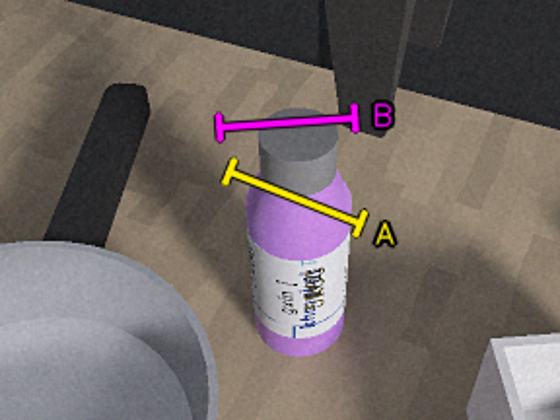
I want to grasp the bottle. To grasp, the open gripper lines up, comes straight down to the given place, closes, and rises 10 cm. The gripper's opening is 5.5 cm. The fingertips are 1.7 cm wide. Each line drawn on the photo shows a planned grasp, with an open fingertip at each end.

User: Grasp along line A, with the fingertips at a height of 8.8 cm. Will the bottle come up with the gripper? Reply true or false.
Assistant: true
